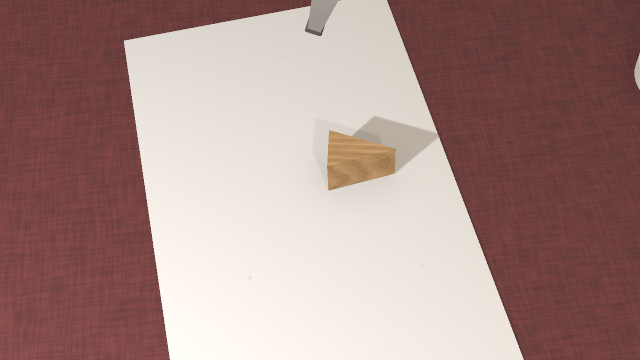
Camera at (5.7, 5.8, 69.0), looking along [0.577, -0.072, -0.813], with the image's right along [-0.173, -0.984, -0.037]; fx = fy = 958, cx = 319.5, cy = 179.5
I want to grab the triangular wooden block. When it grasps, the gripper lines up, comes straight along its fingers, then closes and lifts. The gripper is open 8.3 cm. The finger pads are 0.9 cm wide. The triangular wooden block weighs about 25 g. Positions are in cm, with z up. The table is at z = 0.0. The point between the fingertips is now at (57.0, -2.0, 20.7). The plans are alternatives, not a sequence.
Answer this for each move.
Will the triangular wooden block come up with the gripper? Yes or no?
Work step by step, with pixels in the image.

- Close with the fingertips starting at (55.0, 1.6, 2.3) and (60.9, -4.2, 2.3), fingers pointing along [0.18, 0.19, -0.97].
Open fingertips: (297, 165) and (349, 103)
Their height above the table: 2.3 cm
Way in: clear.
The fingers overlap it by 1.5 cm from their tips.
They meet a corner or a slope.
That's too steep for friction to hold.
Answer: No

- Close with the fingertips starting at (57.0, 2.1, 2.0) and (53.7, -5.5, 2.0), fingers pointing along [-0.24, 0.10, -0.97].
Open fingertips: (287, 150) and (380, 165)
Their height above the table: 2.0 cm
Way in: a finger hits the triangular wooden block at (383, 145).
Answer: No

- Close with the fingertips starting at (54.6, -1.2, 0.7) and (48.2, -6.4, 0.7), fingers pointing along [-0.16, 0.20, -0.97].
Open fingertips: (329, 174) and (404, 224)
Their height above the table: 0.7 cm
Way in: a finger hits the triangular wooden block at (337, 144).
Answer: No

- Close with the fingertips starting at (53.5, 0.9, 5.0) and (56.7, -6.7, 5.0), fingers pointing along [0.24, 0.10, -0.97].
Open fingertips: (306, 159) and (387, 115)
Their height above the table: 5.0 cm
Way in: clear.
Between the pads: nothing. They close 1.3 cm short of it.
Answer: No
